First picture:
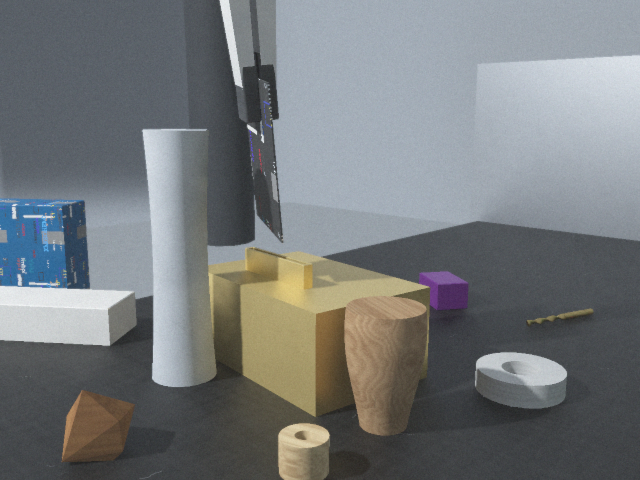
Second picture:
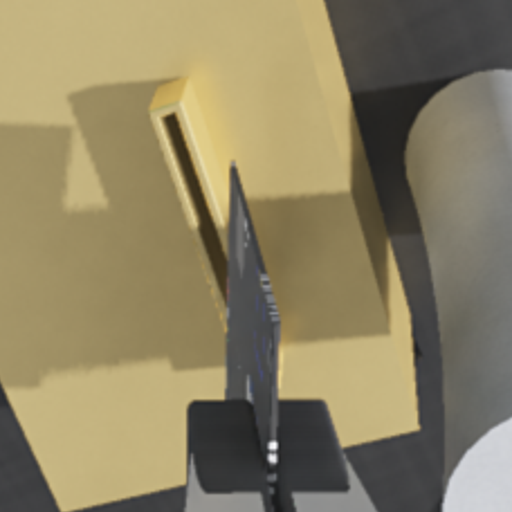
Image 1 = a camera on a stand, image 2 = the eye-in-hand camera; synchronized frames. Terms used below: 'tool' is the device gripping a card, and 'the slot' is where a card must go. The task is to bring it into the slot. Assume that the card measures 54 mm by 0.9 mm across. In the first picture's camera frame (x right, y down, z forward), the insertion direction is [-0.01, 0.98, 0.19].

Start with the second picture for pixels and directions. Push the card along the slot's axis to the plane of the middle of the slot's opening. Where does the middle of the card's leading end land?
(235, 278)
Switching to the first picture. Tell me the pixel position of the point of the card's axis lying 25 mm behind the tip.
(265, 187)
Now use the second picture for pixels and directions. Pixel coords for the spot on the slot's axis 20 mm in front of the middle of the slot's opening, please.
(208, 307)
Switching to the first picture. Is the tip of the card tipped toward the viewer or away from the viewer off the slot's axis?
Away
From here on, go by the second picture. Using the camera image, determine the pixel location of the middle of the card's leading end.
(229, 315)
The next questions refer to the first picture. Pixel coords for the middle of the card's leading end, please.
(269, 228)
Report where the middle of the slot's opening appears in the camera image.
(276, 255)
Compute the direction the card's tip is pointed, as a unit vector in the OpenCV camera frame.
[0.06, 0.93, 0.36]
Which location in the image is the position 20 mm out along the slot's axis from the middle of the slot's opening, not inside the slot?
(276, 221)
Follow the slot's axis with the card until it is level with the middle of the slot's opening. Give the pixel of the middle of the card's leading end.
(269, 254)
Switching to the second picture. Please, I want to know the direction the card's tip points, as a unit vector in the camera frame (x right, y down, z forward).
[0.03, -0.46, 0.89]
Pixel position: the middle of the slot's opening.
(217, 259)
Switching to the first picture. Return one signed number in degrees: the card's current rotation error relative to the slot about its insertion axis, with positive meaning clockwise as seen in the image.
19
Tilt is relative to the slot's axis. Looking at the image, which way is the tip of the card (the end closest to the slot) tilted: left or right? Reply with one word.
right
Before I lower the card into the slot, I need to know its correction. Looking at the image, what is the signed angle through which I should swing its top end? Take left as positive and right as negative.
-5°
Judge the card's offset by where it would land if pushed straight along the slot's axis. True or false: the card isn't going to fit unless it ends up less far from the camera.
True
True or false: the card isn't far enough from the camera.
False
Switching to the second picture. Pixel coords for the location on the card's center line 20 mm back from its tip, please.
(235, 353)
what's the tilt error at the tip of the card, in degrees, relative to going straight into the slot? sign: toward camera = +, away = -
-9°
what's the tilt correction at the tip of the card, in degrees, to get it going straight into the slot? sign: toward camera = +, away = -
+9°
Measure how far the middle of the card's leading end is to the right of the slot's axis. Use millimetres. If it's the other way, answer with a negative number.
3.9
